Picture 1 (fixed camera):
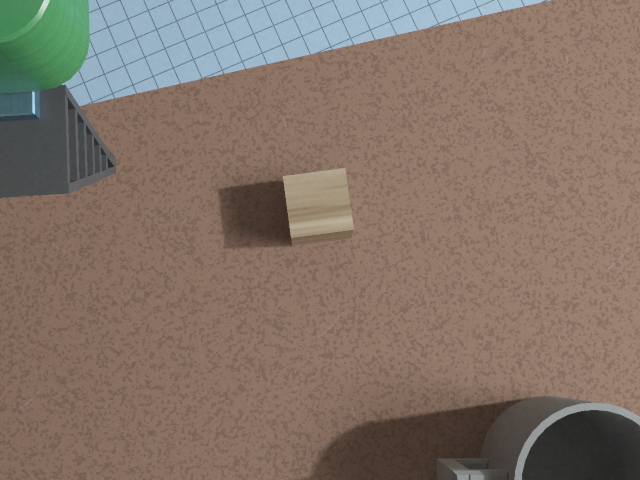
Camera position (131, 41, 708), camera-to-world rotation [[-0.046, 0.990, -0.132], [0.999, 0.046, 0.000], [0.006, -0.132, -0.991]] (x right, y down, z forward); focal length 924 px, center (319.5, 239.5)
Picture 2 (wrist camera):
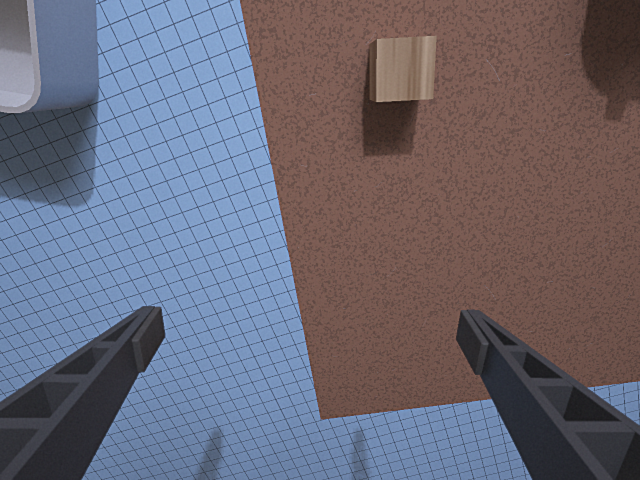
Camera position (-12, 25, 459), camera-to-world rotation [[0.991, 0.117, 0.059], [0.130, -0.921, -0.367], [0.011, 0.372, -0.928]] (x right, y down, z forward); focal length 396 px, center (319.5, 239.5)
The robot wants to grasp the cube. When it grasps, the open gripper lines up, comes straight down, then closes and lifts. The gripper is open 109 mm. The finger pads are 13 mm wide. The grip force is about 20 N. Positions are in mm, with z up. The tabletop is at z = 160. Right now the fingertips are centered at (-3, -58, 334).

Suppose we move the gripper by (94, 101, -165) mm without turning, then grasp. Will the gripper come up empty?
Yes

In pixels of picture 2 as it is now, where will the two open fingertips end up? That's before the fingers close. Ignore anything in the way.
(389, 71) and (549, 75)

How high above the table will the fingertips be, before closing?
8 mm

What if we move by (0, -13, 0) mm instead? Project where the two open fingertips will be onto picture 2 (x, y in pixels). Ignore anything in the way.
(164, 350) and (448, 353)

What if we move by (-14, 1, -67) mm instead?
(181, 243) and (389, 246)

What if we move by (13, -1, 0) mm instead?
(198, 328) and (488, 331)

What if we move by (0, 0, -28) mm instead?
(186, 285) and (436, 288)

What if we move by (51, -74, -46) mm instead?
(289, 396) and (484, 397)

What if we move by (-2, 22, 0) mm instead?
(158, 267) and (469, 271)

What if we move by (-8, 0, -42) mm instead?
(179, 269) and (412, 272)
